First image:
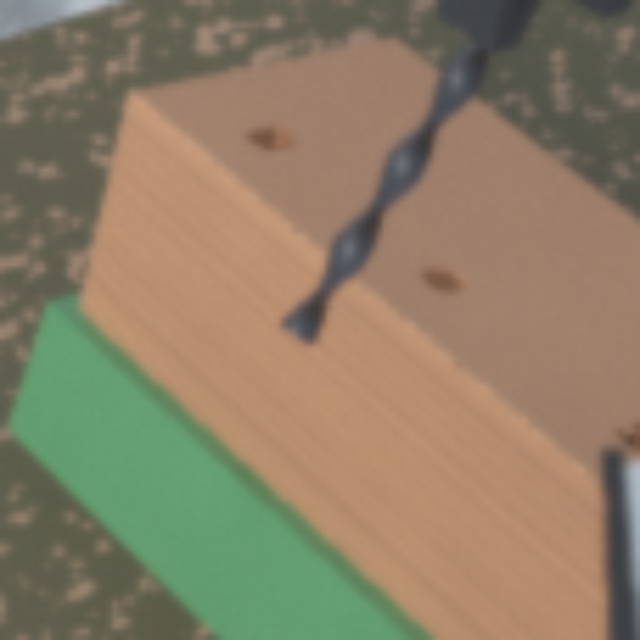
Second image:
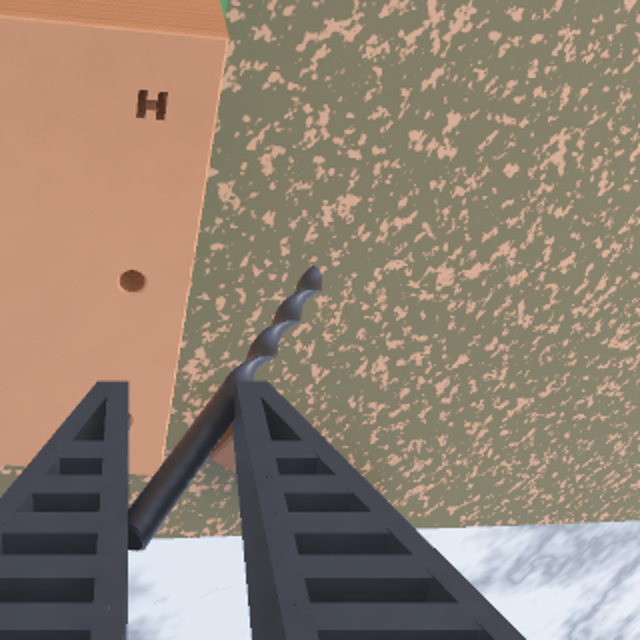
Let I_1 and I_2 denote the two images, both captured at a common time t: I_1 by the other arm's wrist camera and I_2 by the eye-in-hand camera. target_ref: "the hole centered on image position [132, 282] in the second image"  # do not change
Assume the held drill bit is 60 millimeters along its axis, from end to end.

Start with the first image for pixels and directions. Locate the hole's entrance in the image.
[444, 278]

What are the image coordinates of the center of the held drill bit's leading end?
[296, 335]

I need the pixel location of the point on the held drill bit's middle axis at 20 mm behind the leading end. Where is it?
[409, 158]

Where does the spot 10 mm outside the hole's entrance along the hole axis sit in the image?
[467, 198]

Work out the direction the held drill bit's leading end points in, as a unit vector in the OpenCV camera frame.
[-0.54, 0.84, 0.01]

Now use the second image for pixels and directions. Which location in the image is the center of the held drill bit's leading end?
[316, 277]

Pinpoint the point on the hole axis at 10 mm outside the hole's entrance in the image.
[131, 318]

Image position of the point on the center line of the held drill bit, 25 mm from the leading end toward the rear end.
[255, 362]

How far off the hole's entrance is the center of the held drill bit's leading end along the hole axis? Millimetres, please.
5.3 mm

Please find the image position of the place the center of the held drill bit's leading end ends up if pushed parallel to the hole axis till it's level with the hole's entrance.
[311, 259]

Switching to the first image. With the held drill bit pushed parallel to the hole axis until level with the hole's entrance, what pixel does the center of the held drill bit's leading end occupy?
[283, 380]

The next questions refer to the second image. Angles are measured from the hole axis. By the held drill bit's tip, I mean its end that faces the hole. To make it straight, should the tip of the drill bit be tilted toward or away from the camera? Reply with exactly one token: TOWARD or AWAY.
TOWARD

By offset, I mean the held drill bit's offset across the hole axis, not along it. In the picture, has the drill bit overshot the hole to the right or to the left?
It has overshot to the right.

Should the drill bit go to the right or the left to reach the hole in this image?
The left

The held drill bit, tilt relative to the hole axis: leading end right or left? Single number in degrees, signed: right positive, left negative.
27

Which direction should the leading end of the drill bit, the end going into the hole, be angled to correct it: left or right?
left

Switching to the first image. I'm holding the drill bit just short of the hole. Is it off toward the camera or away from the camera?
It's off toward the camera.

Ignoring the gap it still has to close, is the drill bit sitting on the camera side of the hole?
Yes
